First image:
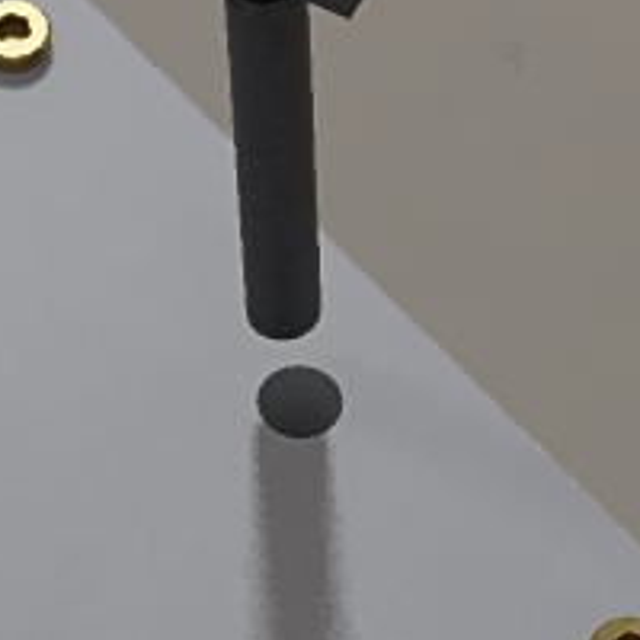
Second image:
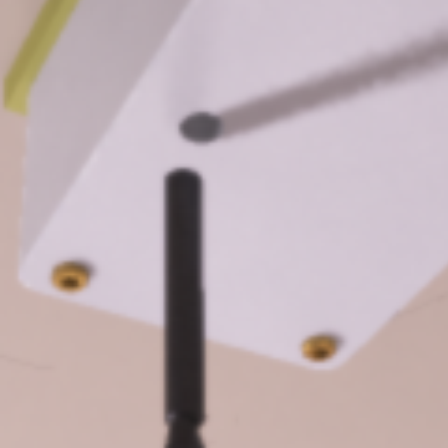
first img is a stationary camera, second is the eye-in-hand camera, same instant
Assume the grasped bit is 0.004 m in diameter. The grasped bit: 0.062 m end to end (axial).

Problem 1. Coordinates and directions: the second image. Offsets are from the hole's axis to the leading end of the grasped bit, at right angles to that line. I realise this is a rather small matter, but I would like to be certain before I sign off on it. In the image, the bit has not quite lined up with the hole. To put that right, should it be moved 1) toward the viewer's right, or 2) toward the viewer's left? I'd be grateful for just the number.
1

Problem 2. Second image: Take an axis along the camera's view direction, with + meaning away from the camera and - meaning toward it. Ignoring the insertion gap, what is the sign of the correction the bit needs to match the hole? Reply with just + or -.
-

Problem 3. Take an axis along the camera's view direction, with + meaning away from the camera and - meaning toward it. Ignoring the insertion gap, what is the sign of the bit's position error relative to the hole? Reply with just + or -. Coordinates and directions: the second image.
+

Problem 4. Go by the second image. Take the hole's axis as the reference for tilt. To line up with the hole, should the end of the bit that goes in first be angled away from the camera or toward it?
away
